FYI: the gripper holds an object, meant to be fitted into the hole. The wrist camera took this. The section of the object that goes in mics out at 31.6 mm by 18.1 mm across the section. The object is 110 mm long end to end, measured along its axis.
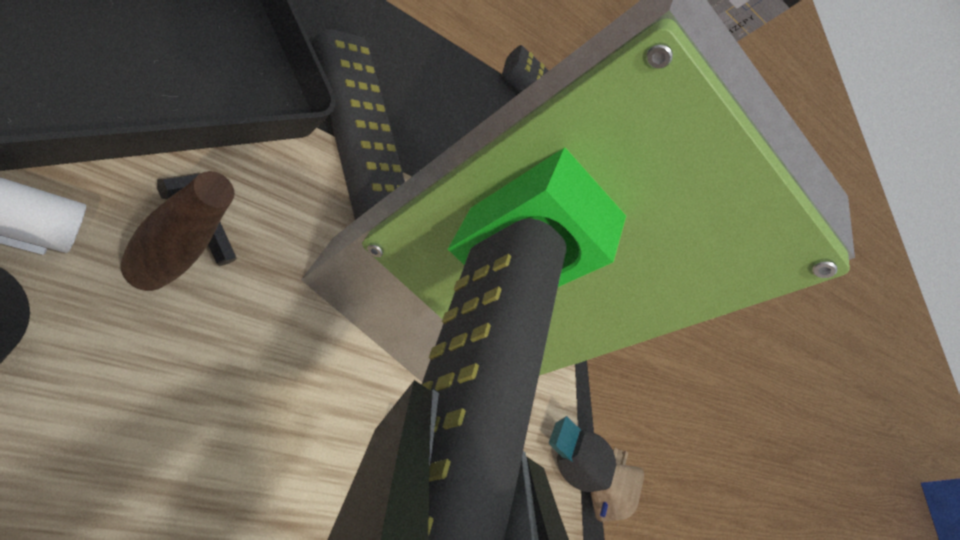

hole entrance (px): x=526, y=255
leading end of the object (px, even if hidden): x=516, y=251
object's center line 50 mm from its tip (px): x=475, y=392
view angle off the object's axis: 45.6°
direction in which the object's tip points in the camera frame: [0.24, -0.70, 0.67]
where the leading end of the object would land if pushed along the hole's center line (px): x=517, y=247
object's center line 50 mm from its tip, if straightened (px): x=457, y=384
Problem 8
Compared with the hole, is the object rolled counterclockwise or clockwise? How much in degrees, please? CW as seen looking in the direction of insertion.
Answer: clockwise, 1.9°
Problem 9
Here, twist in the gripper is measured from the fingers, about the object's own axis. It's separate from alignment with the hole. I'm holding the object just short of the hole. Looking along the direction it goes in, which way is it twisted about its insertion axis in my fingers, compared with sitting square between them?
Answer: Clockwise
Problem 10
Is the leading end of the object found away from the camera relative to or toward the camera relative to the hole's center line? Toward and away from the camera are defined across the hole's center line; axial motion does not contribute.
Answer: toward
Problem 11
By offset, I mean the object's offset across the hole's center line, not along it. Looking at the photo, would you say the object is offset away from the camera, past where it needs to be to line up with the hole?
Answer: No
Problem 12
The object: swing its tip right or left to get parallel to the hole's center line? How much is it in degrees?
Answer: right, 5.5°
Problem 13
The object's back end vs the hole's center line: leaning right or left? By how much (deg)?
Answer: right, 5.5°
